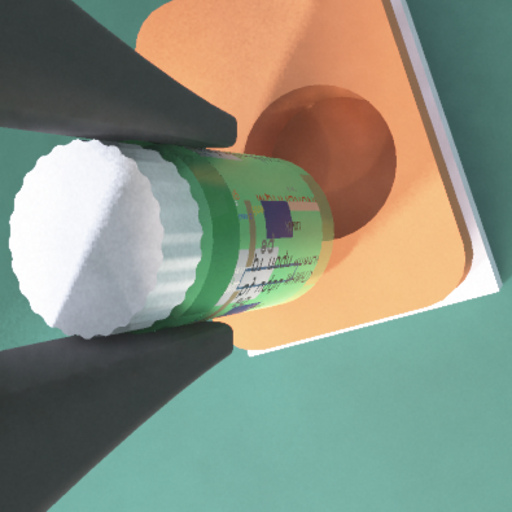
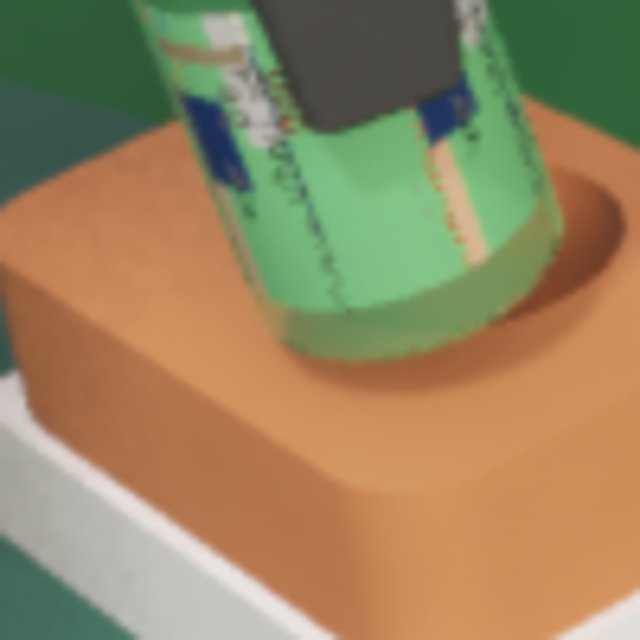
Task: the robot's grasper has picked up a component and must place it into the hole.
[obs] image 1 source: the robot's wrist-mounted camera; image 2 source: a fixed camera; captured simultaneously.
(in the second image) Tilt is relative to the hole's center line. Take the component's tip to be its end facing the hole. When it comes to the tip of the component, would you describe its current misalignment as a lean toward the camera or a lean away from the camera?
Away
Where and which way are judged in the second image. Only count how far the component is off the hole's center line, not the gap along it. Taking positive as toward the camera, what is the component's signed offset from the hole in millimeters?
+19.0 mm
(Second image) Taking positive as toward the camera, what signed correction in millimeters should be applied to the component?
-19.0 mm
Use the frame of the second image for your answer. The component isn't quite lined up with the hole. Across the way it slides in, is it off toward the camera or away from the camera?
toward
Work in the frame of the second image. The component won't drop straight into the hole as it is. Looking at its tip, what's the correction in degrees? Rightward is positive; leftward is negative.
-9°
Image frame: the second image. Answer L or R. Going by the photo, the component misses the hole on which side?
L
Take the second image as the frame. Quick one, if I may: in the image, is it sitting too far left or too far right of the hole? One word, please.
left
